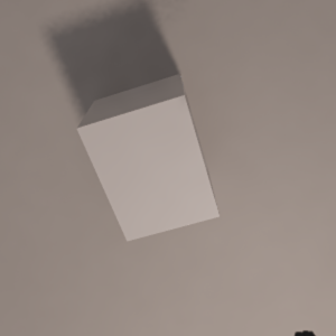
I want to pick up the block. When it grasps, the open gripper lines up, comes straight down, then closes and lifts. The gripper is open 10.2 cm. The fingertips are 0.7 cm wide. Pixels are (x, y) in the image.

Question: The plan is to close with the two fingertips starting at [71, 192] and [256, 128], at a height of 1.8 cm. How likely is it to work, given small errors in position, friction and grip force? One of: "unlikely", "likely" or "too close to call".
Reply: likely
